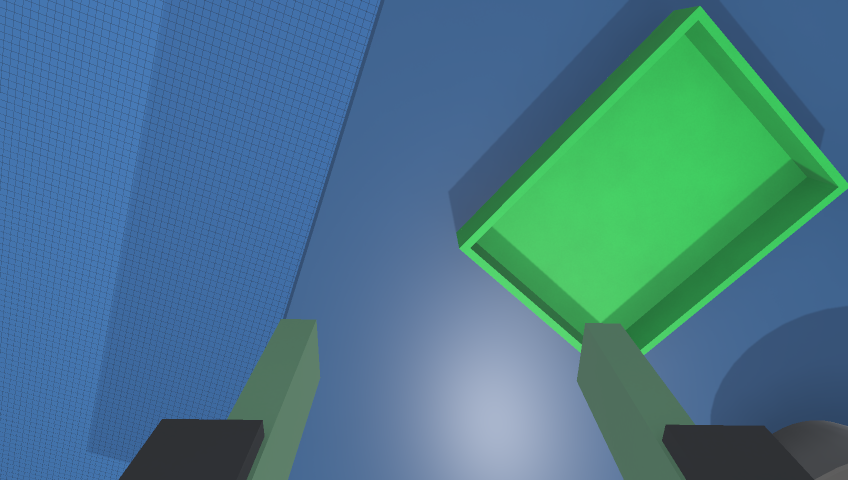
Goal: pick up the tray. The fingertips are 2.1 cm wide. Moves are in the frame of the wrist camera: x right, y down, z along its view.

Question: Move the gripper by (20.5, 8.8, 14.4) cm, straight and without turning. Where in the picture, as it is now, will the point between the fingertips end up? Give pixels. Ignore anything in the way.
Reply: (777, 443)

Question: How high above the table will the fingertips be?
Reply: 2.2 cm

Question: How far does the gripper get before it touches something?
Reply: About 20.8 cm

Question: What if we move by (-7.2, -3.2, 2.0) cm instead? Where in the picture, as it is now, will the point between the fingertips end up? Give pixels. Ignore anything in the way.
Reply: (242, 247)

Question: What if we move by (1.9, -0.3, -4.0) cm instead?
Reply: (540, 375)

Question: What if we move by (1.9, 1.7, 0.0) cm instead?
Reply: (511, 405)

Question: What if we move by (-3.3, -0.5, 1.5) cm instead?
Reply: (352, 325)

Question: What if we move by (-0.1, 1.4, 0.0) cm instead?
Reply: (447, 392)

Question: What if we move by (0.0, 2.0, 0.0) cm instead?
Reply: (449, 414)

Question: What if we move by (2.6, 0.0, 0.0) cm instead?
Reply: (533, 349)

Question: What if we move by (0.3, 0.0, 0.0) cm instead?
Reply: (458, 349)
